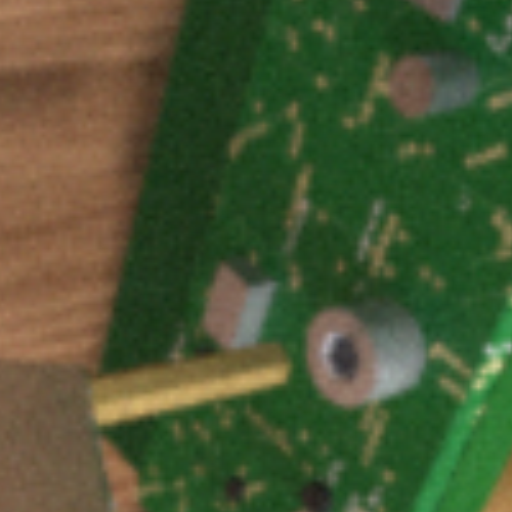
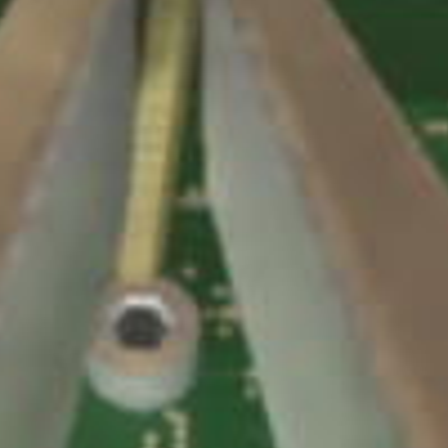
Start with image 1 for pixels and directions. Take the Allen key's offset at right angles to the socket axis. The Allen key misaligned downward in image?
No
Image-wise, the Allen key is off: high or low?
High
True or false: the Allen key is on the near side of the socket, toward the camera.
False
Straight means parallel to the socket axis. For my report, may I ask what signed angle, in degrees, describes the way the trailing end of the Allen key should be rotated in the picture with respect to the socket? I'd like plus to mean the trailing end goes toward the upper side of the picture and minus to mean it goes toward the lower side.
-3°
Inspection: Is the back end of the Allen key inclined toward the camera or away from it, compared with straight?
The back end is inclined 3° toward the camera.
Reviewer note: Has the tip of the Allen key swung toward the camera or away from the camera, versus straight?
The tip has swung 3° away from the camera.
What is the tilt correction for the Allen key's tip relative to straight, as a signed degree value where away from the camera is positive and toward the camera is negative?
-3°
